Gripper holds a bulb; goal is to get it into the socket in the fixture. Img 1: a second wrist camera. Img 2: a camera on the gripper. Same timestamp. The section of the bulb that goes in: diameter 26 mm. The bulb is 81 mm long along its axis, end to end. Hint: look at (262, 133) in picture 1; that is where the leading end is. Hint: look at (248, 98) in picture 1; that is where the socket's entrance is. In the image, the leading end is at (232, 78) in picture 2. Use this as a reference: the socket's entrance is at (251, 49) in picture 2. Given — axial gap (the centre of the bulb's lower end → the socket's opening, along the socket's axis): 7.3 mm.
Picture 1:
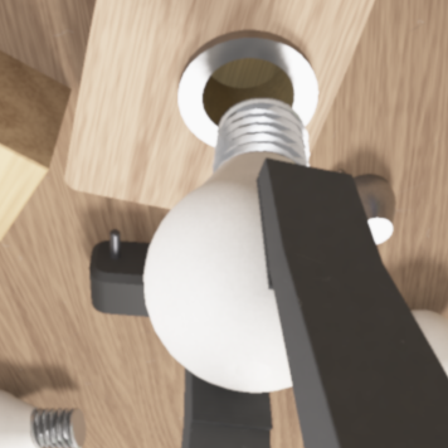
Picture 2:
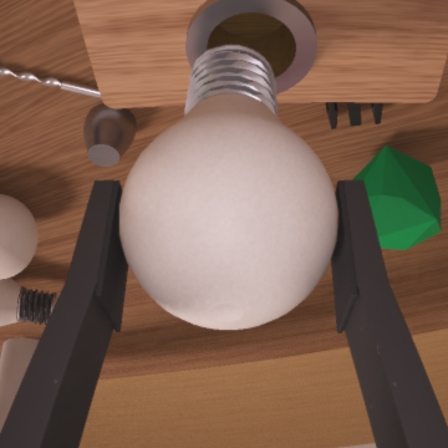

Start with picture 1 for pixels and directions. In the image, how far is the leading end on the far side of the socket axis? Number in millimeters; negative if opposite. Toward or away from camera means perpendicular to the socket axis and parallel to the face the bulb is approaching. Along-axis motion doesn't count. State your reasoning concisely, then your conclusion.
Picture 1: leading end at (262, 133), socket at (248, 98)
Picture 2: leading end at (232, 78), socket at (251, 49)
Let g be the gap along the axis, d the offset away from picture 1's camera, and s the offset to the right in picture 1
s ≈ 2.8 mm
In picture 1 it looks 10.3 mm out along the axis: 0.57 g + 0.82 d - 0.01 s = 10.3
In picture 2 it looks -5.9 mm across the axis (right is positive): -0.92 d + 0.38 s = -5.9
Solving: g = 7.2 mm, d = 7.6 mm
Final answer: 7.6

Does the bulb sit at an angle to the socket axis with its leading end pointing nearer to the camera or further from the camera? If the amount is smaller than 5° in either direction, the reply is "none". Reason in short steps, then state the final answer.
If it were straight, the bulb would be seen about 38° from end-on
It's seen about 36° from end-on
Its back end leans 38 - 36 = 2° nearer to the camera, so its leading end points further from the camera
Final answer: none

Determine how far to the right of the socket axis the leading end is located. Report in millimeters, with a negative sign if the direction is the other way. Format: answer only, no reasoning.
2.8

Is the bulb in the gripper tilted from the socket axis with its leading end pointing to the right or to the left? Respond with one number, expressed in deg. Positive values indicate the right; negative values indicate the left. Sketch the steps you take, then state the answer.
Leading end at (262, 133)
50 mm back along its center line: (257, 261)
If it were straight, that would be at (276, 265)
The difference has a component of 18.4 px to the left
At about 4.42 px/mm, that's 18.4 / 4.42 = 4.2 mm
Its back end leans asin(4.2 / 50) = 5° that way, so its leading end points to the right
Final answer: 5
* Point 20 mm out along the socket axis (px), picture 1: (252, 141)
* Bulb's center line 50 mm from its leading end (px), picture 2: (229, 200)
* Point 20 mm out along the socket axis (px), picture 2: (252, 92)
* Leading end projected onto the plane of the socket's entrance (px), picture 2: (232, 63)
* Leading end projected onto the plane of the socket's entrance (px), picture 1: (260, 118)

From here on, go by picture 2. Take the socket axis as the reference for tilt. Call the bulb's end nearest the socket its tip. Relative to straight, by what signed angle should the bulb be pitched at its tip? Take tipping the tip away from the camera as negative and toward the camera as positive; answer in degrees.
+5°

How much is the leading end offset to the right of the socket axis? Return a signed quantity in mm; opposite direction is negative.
-5.7
